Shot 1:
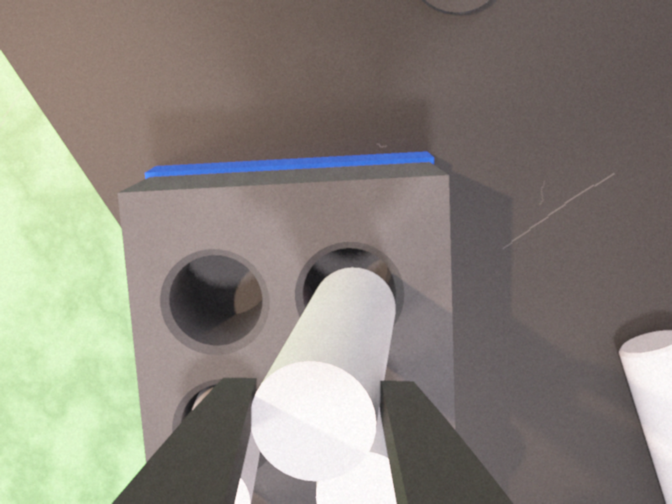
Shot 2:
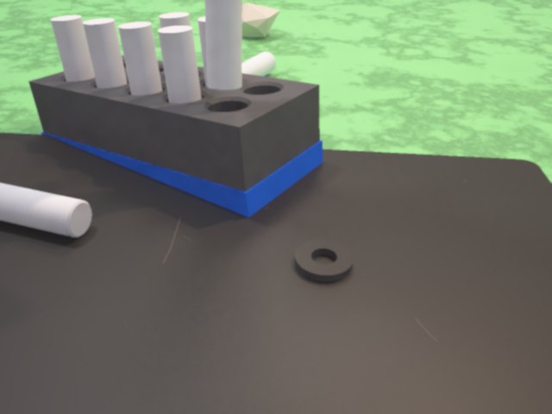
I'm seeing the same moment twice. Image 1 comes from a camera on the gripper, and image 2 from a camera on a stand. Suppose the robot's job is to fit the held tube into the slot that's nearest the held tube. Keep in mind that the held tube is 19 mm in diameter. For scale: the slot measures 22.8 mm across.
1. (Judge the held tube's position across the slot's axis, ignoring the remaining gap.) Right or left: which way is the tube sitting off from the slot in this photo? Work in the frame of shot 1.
right

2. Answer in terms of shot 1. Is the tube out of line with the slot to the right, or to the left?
right

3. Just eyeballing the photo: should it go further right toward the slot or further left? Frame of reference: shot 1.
It should go further left.

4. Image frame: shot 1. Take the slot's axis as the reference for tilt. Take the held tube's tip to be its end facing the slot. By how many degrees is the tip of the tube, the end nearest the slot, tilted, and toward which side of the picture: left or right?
7° to the right

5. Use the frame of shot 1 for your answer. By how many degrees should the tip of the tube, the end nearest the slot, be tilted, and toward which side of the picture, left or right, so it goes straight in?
7° to the left
